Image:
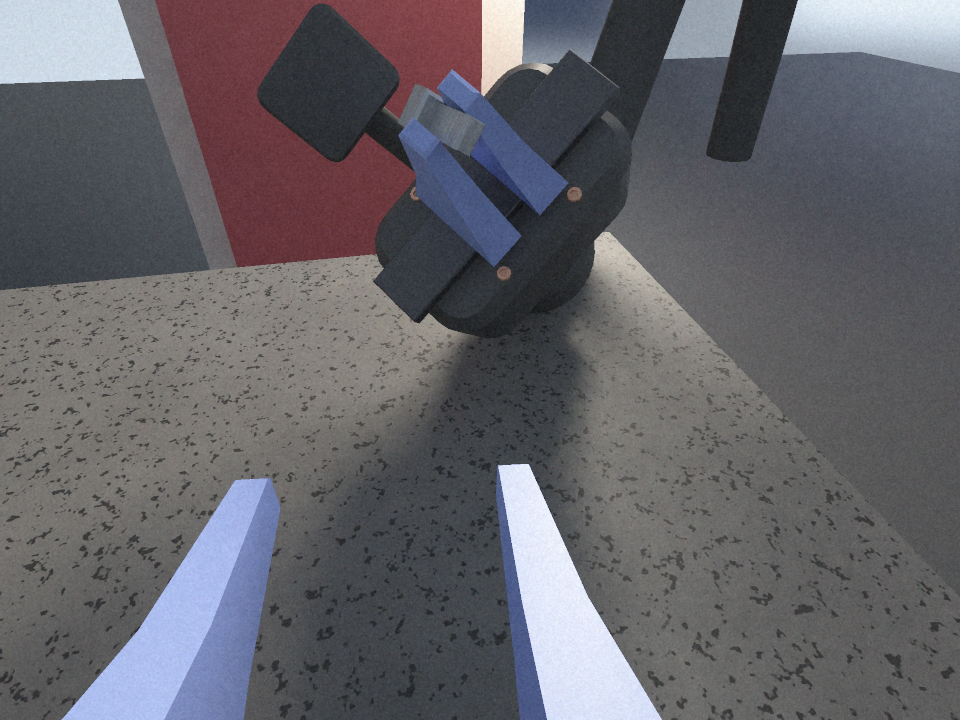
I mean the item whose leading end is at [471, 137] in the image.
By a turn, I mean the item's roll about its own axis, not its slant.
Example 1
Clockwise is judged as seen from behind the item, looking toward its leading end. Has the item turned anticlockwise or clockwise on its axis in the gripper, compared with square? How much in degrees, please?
Clockwise, 14.9 deg
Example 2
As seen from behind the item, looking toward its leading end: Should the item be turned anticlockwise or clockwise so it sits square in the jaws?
Anticlockwise
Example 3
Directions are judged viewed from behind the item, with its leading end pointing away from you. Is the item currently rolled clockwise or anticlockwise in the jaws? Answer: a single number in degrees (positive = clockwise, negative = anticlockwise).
14.9
